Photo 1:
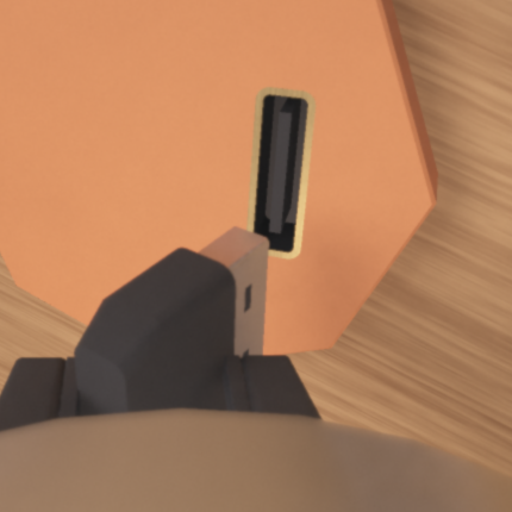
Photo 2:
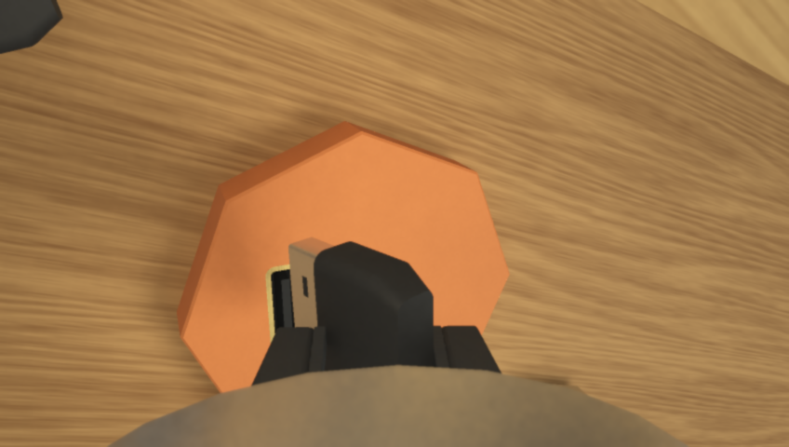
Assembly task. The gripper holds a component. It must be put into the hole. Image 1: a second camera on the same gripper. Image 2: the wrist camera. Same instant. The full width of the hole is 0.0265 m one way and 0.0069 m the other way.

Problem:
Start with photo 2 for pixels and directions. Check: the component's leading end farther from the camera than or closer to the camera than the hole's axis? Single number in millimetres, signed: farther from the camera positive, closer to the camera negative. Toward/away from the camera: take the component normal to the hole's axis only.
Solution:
-12.8

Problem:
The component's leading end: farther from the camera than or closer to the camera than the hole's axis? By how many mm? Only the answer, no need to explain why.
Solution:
Closer, 12.8 mm

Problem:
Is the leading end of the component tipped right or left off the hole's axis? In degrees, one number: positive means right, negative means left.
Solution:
-21.1

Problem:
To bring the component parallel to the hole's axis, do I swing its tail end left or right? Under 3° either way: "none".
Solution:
Left
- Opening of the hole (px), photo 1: (278, 176)
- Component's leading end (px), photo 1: (248, 305)
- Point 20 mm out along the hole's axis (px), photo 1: (250, 236)
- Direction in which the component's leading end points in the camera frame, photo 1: [0.63, -0.40, 0.67]
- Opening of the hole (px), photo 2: (288, 320)
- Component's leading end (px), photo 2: (305, 300)
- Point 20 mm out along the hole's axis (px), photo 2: (311, 369)
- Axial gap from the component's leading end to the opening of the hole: 16.2 mm
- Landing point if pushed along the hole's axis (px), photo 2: (286, 267)
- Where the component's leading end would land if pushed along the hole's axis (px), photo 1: (270, 252)
